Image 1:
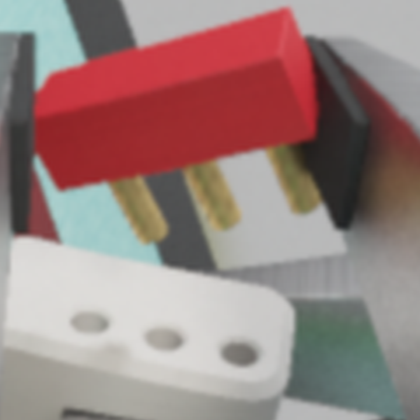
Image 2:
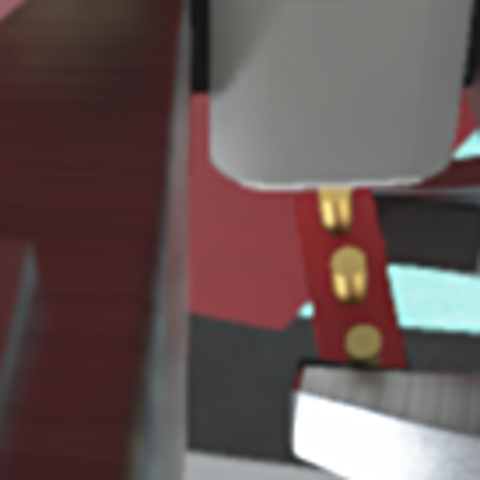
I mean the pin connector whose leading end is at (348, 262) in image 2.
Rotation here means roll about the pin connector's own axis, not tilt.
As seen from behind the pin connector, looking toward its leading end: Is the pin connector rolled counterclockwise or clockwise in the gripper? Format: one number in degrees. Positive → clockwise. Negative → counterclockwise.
19.0

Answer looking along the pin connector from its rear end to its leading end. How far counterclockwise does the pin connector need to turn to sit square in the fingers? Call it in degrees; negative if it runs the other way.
19.0
